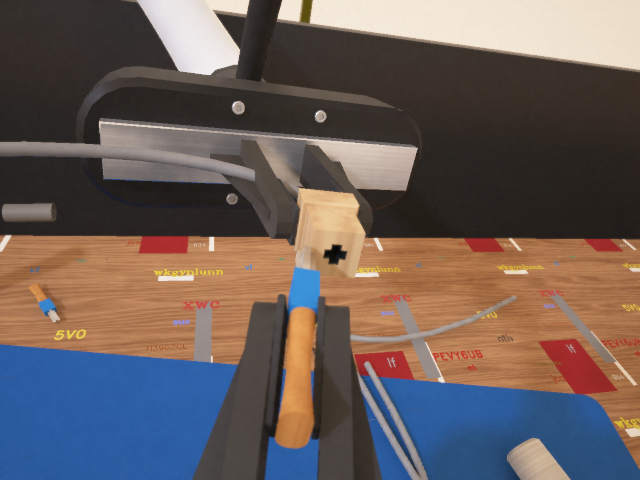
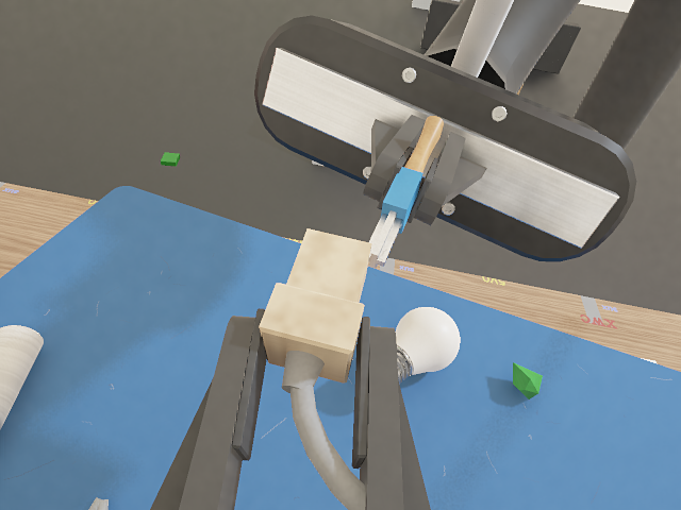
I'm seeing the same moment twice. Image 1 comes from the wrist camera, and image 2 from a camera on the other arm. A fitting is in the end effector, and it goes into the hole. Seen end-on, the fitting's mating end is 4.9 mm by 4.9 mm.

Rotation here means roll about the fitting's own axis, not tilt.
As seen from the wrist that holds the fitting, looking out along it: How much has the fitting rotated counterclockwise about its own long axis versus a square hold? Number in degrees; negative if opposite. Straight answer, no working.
-9

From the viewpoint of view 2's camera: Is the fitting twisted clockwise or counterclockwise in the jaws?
counterclockwise
